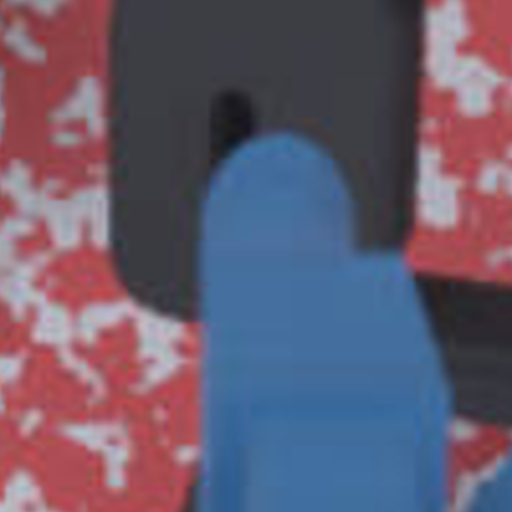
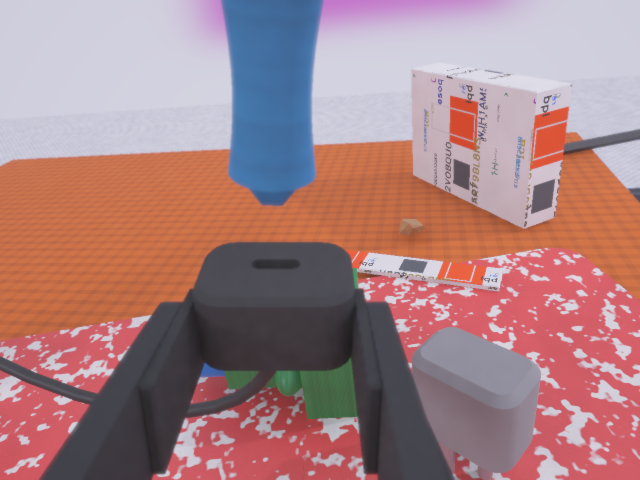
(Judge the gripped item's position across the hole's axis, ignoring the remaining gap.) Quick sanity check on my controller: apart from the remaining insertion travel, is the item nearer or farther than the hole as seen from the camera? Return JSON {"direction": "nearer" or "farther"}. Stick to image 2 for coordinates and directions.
{"direction": "nearer"}
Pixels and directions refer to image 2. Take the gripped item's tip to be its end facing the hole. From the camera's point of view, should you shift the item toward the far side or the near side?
The far side
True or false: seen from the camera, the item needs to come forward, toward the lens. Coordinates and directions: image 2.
False
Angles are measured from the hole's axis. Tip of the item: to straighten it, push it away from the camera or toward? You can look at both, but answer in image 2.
Toward
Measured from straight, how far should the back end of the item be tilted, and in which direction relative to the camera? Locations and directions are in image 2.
14°, away from the camera
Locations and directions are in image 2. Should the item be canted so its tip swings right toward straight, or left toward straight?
Right
